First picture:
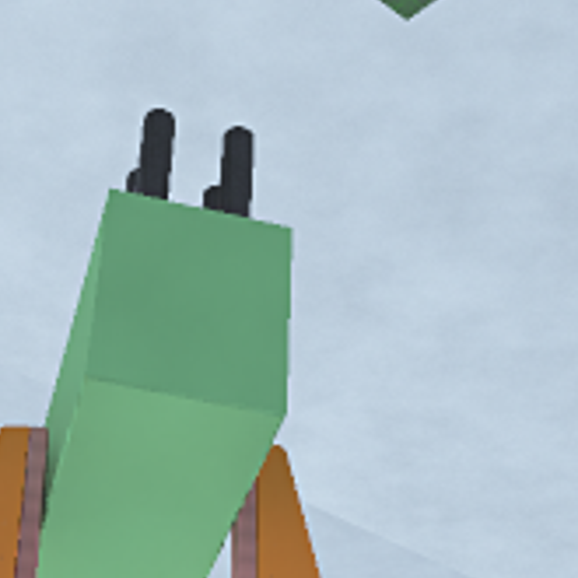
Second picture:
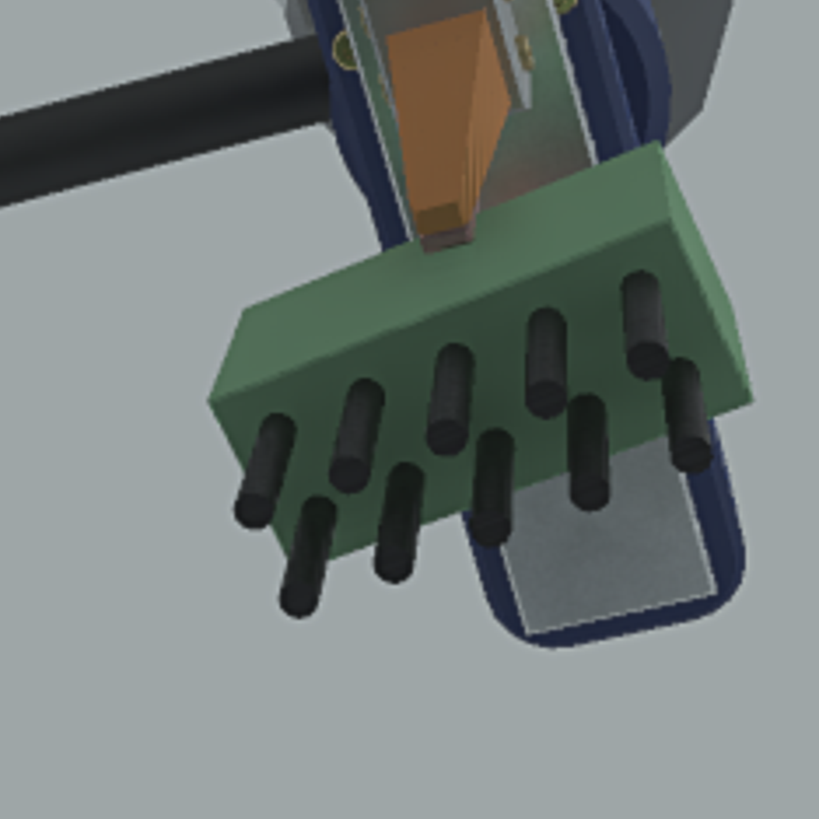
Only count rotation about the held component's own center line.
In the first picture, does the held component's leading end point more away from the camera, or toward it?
Away
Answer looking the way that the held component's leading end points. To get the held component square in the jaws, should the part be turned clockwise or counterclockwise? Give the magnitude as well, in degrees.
Counterclockwise, 8 degrees
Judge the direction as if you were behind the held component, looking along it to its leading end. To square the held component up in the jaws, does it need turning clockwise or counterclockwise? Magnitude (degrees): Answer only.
Counterclockwise, 8 degrees
